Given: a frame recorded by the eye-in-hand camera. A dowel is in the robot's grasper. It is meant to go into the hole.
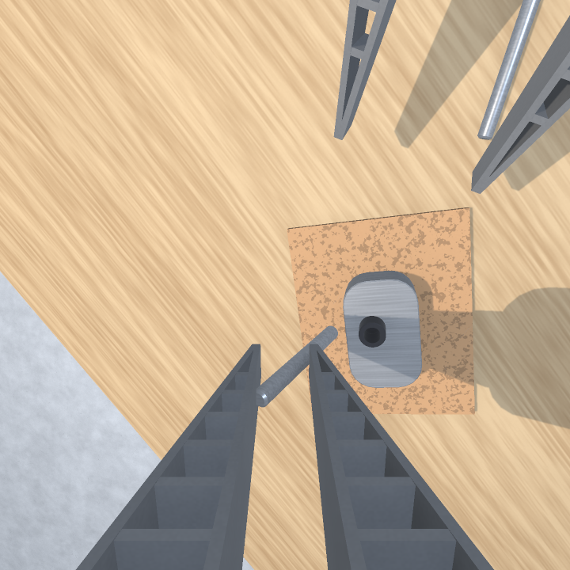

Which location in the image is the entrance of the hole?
(372, 335)

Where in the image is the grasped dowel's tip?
(332, 331)

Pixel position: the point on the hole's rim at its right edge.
(380, 336)

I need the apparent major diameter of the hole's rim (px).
17 px

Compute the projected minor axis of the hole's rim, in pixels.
15 px

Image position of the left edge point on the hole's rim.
(363, 334)

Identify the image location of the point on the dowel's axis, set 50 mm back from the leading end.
(265, 393)

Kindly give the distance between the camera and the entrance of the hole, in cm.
17.3 cm

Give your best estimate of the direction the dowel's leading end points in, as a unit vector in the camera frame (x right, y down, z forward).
[0.50, -0.28, 0.82]

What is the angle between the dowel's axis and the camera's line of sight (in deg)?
33°

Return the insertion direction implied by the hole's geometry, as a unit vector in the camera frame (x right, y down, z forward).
[0.22, -0.27, 0.94]

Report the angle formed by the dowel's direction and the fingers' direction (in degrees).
30°

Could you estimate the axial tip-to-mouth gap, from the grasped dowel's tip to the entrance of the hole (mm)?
9.6 mm

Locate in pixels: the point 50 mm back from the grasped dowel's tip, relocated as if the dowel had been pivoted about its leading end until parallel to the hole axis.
(314, 397)

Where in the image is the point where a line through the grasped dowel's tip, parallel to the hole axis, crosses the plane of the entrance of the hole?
(334, 323)

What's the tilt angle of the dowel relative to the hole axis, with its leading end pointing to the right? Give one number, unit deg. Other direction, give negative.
+17

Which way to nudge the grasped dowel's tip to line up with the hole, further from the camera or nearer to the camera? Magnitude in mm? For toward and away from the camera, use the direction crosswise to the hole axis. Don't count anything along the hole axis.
Further, 2.8 mm

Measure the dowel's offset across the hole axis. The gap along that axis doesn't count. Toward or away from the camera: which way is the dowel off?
Toward the camera

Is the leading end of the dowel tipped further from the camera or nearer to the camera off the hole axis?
Nearer

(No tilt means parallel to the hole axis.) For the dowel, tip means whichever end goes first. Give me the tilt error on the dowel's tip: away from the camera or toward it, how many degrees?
Toward the camera, 4°

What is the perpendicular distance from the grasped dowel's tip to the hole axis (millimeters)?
16.6 mm
